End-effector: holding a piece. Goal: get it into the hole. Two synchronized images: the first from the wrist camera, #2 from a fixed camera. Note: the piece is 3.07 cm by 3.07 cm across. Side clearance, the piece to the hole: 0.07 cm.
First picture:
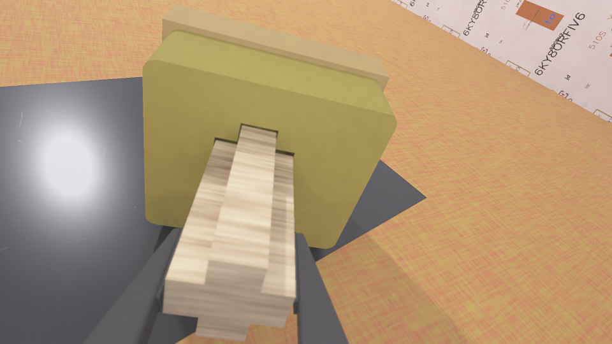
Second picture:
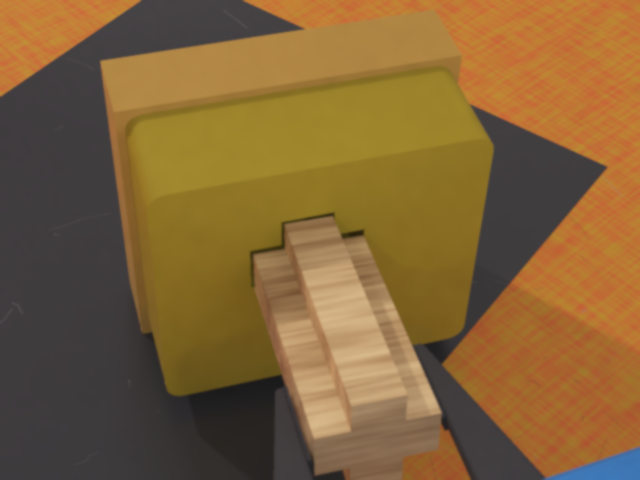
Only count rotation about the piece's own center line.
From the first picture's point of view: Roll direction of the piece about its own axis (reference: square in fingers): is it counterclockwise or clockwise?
clockwise

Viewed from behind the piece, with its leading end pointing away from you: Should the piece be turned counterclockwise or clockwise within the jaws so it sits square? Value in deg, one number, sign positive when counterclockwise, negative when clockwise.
10

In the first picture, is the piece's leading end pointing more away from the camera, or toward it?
away
